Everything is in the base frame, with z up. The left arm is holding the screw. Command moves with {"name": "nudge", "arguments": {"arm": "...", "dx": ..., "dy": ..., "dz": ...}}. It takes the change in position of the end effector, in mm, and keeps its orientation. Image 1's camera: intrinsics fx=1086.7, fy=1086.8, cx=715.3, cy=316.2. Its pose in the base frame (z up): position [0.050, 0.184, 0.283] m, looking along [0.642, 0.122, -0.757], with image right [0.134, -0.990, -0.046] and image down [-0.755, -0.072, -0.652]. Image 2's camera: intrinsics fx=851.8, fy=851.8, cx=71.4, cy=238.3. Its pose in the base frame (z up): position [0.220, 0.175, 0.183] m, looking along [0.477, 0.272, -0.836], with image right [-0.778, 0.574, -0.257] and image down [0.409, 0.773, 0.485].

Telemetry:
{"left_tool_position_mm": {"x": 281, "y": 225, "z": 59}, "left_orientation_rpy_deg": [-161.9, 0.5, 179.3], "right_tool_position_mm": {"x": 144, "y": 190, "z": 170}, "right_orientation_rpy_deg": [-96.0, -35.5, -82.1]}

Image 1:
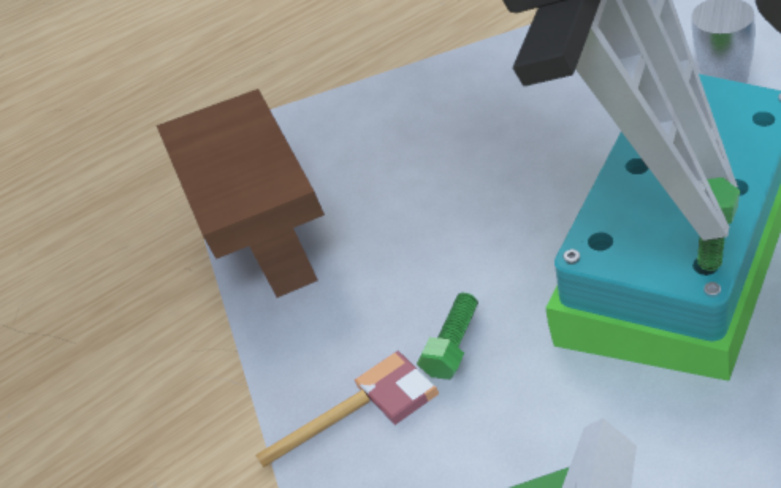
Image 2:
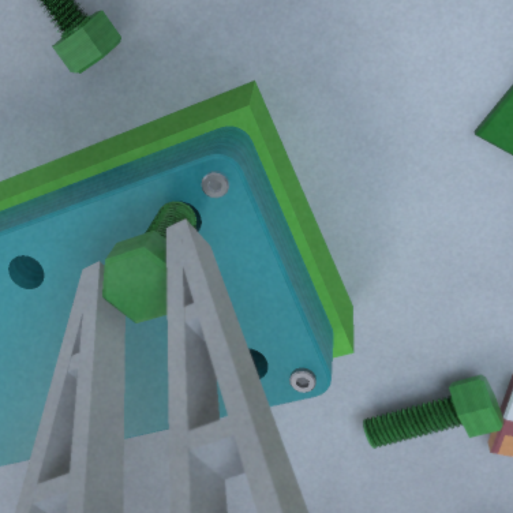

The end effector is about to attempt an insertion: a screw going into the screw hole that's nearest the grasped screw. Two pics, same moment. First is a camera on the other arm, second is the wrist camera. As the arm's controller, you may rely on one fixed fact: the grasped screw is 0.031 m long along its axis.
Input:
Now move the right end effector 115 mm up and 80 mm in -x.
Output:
{"name": "nudge", "arguments": {"arm": "right", "dx": -80, "dy": 0, "dz": 115}}
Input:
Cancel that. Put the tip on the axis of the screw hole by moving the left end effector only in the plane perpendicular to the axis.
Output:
{"name": "nudge", "arguments": {"arm": "left", "dx": 1, "dy": 1, "dz": 0}}
